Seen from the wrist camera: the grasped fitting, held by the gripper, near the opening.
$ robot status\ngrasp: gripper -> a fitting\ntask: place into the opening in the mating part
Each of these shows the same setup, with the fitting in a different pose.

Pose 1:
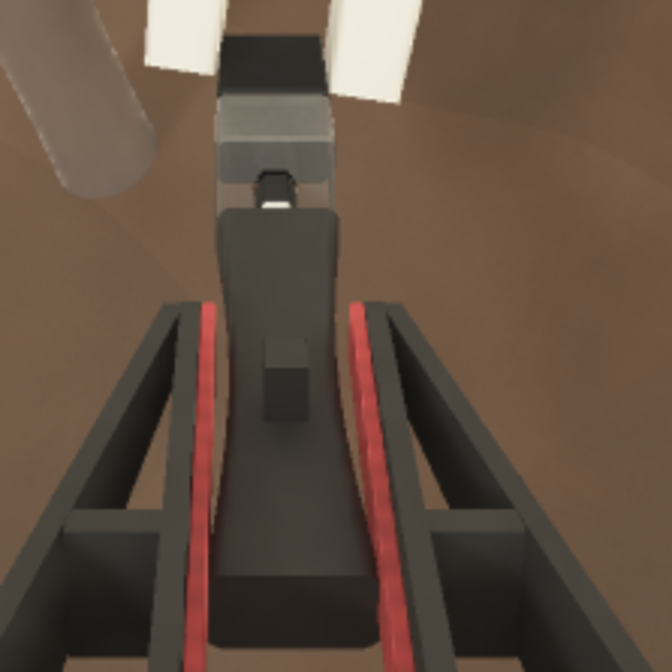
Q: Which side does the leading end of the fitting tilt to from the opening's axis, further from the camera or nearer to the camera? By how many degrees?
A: 0.0°

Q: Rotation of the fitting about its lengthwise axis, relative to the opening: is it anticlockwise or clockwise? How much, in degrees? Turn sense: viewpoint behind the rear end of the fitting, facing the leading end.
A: 0.0°
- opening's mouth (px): [275, 188]

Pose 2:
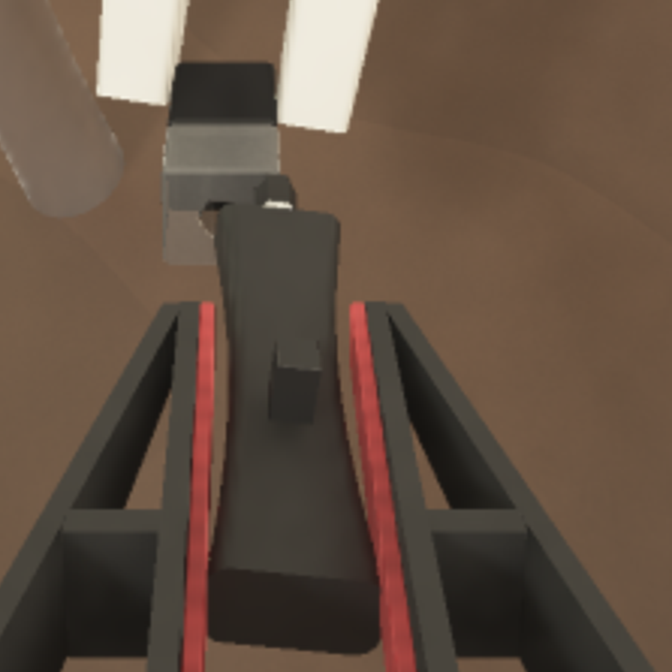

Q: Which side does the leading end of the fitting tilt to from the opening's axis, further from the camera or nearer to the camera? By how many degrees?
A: 0.0°

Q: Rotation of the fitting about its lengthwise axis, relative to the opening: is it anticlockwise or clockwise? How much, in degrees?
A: 7.1° clockwise
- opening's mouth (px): [221, 219]

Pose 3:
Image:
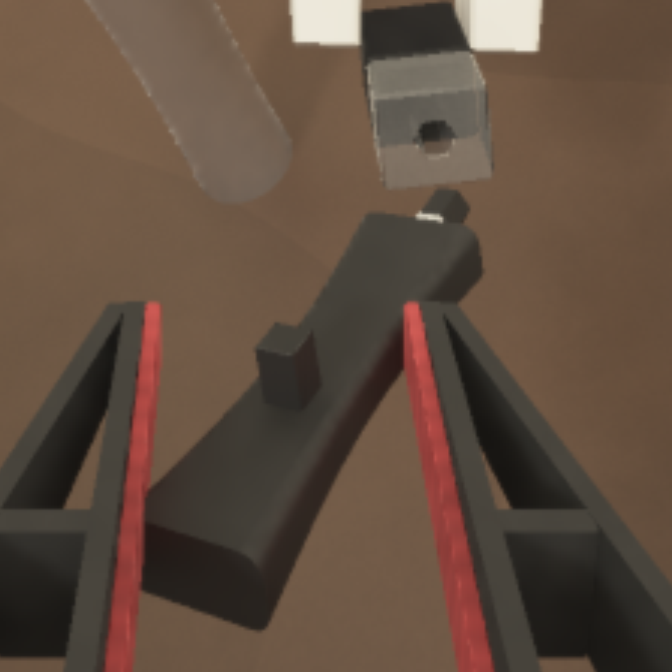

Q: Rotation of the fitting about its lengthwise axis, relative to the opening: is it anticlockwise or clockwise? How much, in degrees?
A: 2.4° anticlockwise
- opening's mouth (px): [435, 139]

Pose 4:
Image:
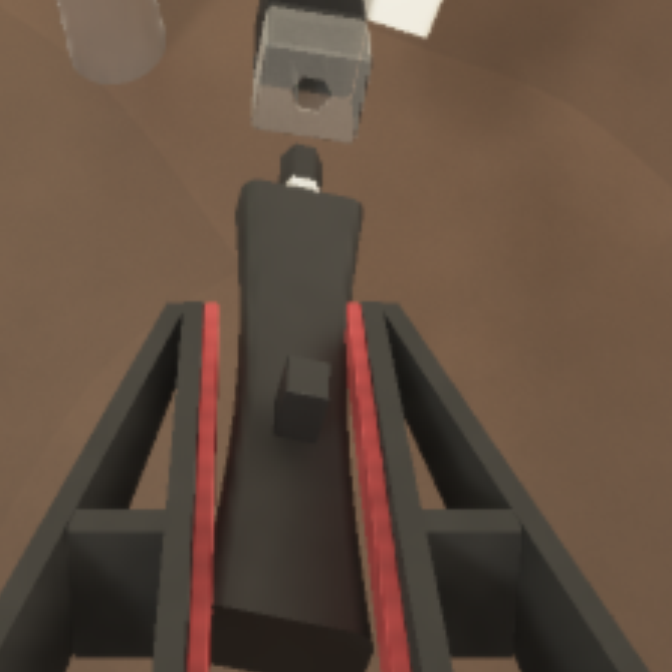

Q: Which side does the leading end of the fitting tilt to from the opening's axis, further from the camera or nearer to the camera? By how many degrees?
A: 5.3° nearer

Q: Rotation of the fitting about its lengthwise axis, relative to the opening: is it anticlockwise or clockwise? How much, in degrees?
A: 2.2° clockwise
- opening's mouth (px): [311, 95]

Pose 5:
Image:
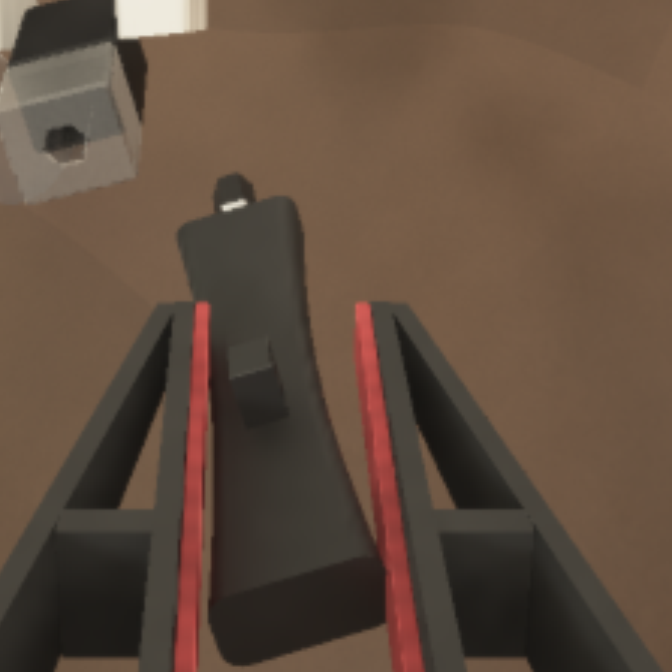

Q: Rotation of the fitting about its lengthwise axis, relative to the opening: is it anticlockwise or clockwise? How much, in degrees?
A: 0.4° anticlockwise
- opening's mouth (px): [65, 145]

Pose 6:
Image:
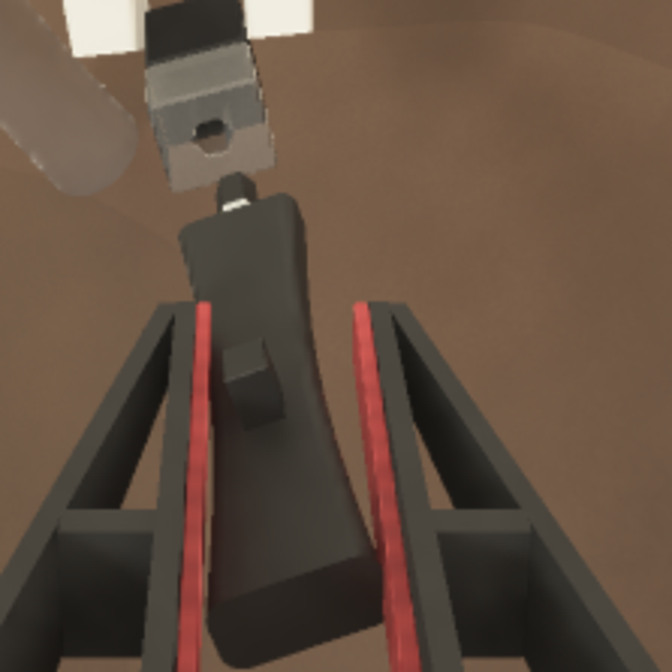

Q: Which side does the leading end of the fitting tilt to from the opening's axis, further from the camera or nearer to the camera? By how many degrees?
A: 0.0°

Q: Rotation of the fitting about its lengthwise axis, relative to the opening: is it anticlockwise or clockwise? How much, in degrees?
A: 4.4° anticlockwise
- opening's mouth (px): [213, 138]

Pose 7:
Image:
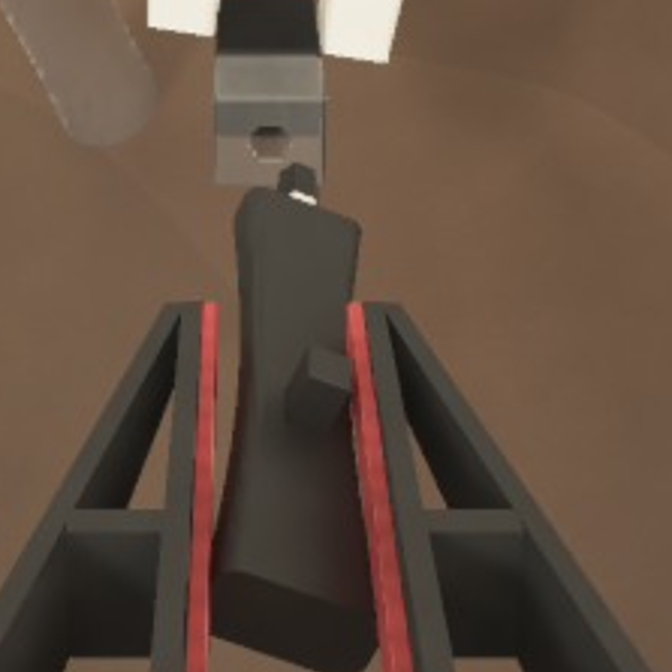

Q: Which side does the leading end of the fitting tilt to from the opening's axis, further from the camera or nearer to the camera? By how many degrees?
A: 0.1° nearer

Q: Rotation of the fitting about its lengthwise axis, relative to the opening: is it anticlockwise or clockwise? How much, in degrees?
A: 21.9° clockwise
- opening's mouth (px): [269, 143]

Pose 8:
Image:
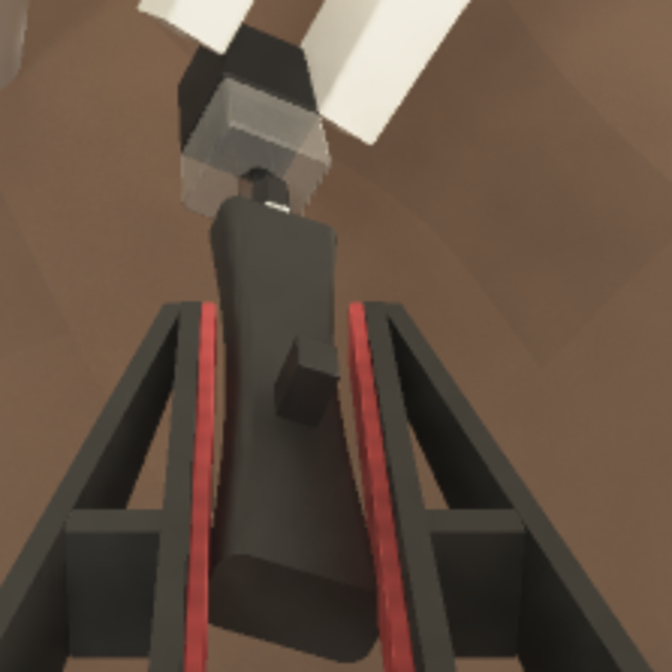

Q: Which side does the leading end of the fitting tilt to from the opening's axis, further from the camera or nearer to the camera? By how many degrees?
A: 3.6° further

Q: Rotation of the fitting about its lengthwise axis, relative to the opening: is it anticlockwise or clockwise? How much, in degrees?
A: 6.0° anticlockwise
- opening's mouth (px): [257, 186]
